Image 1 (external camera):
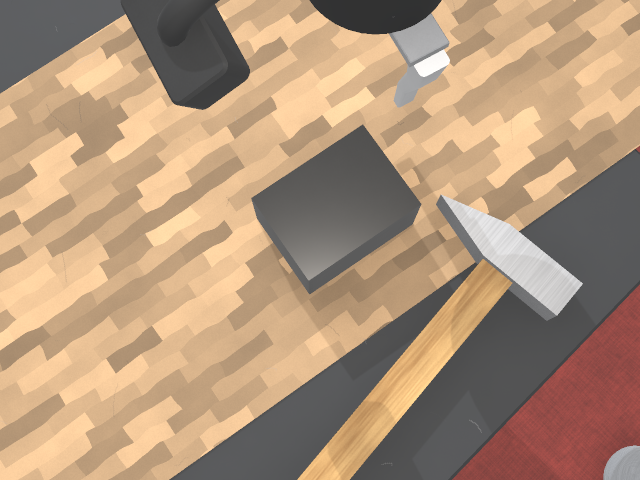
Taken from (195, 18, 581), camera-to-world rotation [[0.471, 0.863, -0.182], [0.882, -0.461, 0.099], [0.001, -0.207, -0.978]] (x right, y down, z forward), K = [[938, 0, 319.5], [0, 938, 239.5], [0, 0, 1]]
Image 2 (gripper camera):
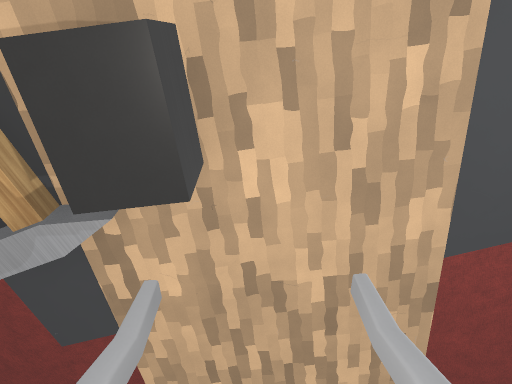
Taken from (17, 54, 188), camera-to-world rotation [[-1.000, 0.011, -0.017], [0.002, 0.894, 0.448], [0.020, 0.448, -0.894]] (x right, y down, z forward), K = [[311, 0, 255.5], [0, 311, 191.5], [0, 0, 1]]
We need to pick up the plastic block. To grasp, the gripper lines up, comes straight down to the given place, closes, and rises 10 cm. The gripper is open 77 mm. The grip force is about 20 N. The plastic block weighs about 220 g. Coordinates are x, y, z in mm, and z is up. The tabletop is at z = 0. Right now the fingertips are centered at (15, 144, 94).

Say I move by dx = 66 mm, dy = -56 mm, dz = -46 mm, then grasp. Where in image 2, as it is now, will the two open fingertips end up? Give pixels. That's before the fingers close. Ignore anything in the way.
(20, 124) and (192, 119)

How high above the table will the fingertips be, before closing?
48 mm

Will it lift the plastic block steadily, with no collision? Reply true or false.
true
